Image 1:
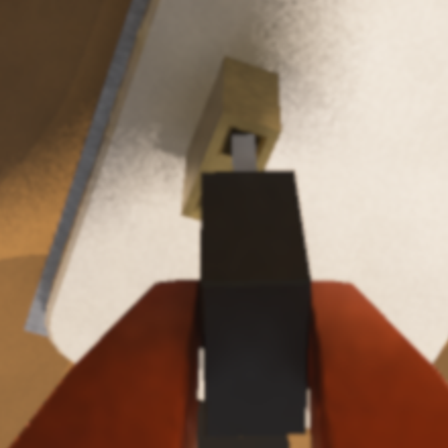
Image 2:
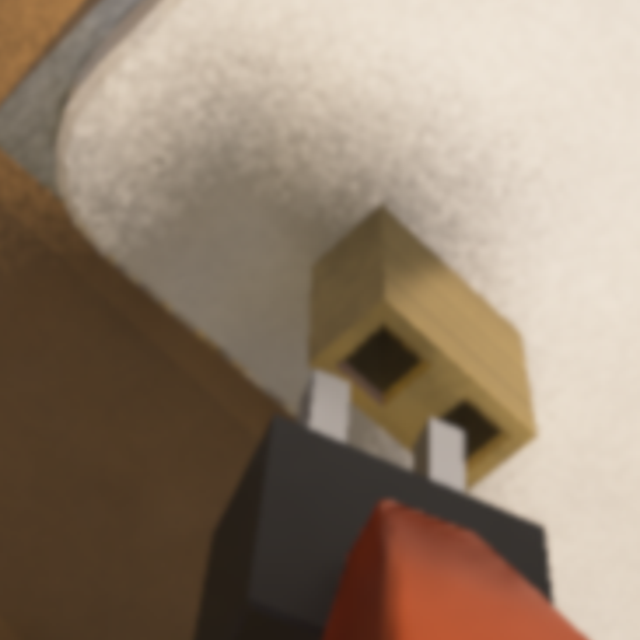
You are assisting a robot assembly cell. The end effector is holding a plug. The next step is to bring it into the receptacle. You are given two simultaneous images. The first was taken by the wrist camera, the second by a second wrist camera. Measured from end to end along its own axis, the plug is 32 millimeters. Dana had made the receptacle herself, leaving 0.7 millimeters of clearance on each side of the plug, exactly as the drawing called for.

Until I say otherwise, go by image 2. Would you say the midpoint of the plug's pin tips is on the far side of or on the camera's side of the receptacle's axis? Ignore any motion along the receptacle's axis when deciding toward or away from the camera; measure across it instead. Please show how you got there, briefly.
Image 2: tip at (381, 414), receptacle at (424, 401)
Image 1: tip at (243, 176), receptacle at (229, 174)
Let g be the gap along the axis, d the offset away from image 2's camera, and s the offset to the right in image 2
s ≈ -2.8 mm
In image 2 it looks 0.7 mm out along the axis: 0.53 g + 0.85 d + 0.02 s = 0.7
In image 1 it looks 1.5 mm across the axis (right is positive): -0.87 d + 0.5 s = 1.5
Solving: g = 6.8 mm, d = -3.3 mm
Answer: Camera's side
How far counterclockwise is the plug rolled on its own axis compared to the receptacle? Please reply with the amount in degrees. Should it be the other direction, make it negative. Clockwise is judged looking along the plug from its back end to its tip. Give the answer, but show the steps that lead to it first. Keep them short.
Across its tip, its midline runs from (307, 383) to (454, 445)
Matched to the receptacle, that would run from (324, 362) to (437, 465)
So it's rolled about 20° counterclockwise
Answer: 20
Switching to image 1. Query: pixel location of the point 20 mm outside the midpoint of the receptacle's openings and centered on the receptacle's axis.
(227, 281)
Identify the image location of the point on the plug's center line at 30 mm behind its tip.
(254, 351)
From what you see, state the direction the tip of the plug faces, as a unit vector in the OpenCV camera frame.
[-0.01, -0.52, 0.85]
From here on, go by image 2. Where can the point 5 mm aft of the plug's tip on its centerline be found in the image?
(380, 454)
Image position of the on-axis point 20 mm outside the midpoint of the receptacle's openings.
(435, 581)
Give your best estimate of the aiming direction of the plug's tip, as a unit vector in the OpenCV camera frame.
[0.06, -0.52, 0.86]
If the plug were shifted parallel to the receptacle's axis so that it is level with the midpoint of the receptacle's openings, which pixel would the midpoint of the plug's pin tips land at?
(380, 361)
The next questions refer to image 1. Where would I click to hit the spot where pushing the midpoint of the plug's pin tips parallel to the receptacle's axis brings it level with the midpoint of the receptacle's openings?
(243, 145)
